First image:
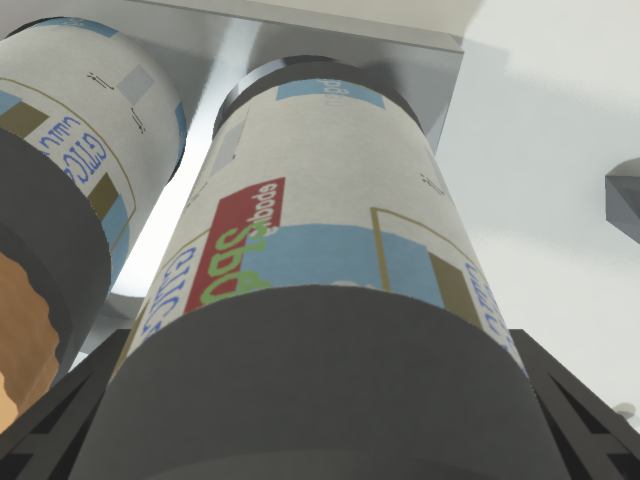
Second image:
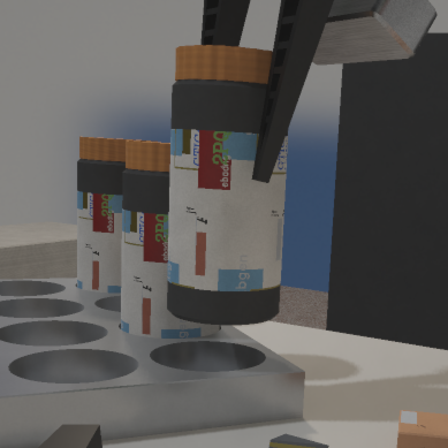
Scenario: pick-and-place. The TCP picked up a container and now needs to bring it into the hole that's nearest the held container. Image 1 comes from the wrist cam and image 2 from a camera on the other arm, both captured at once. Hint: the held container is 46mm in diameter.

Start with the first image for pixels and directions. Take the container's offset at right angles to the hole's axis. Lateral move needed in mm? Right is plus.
-3 mm
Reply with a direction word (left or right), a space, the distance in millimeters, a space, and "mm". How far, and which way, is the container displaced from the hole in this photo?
right 3 mm
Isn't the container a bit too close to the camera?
Yes
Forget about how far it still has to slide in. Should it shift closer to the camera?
No
